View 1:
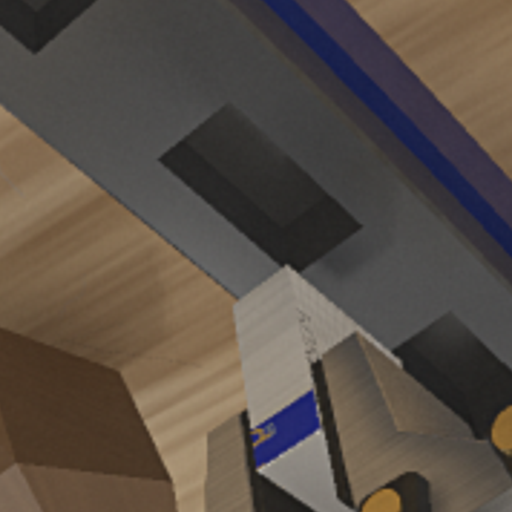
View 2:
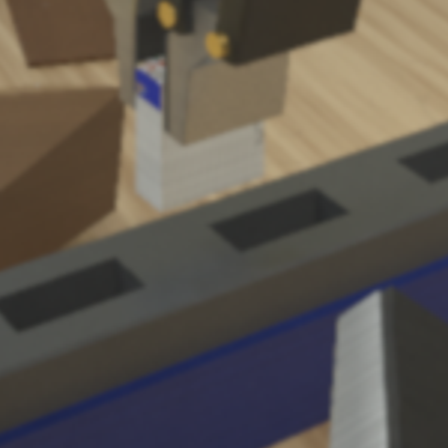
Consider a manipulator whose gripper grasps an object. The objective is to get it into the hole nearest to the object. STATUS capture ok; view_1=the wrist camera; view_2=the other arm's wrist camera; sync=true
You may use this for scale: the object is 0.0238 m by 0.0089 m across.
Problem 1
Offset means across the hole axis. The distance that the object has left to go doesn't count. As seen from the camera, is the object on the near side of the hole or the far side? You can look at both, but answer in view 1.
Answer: far

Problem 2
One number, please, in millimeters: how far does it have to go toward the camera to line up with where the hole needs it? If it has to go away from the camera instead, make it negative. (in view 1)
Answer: +16.0 mm

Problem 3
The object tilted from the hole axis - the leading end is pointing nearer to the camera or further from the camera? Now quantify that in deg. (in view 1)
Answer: 0°

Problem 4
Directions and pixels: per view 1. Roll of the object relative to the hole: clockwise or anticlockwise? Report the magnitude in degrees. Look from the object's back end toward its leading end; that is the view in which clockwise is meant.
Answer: 1° anticlockwise

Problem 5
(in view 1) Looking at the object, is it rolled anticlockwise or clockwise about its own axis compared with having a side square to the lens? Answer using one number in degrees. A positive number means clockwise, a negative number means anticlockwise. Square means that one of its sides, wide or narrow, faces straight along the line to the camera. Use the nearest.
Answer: -29
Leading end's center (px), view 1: (319, 333)
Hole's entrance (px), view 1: (263, 194)
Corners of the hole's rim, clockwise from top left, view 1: (156, 159), (229, 100), (363, 226), (293, 277)
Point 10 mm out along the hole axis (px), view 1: (273, 243)
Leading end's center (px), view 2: (200, 184)
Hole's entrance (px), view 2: (279, 219)
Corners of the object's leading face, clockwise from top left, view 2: (136, 192), (237, 158), (263, 177), (161, 212)
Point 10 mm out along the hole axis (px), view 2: (280, 175)
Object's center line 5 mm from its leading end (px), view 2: (200, 162)
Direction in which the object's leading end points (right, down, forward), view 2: [-0.03, 0.93, 0.36]
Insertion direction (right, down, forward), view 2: [-0.03, 0.93, 0.36]
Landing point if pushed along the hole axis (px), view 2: (200, 230)
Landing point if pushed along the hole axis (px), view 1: (307, 282)

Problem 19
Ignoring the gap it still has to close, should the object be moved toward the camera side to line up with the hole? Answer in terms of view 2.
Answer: No

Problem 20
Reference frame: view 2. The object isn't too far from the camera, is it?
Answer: No, it isn't.
